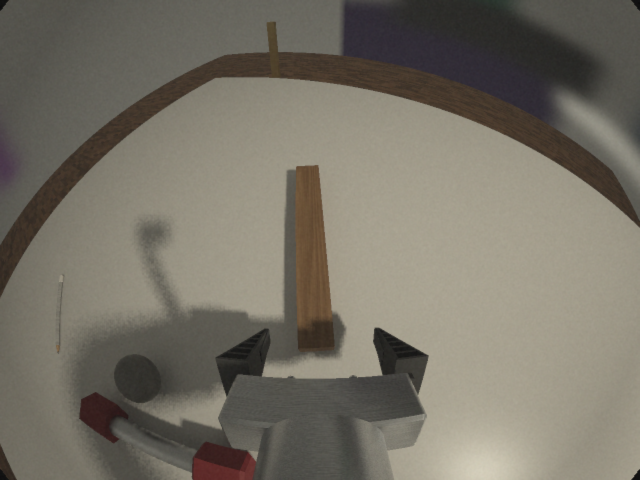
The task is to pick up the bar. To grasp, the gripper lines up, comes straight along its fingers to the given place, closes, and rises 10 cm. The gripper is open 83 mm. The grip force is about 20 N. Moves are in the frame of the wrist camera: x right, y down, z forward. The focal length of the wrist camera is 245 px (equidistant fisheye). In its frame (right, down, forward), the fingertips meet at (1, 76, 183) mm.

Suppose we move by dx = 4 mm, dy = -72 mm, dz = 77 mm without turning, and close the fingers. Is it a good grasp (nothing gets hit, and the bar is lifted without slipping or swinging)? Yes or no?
Yes

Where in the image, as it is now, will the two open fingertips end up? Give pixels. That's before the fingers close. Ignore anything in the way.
(285, 244) and (363, 243)

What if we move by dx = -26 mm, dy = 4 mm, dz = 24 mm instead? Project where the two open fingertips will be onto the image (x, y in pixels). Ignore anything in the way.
(247, 328) and (339, 329)
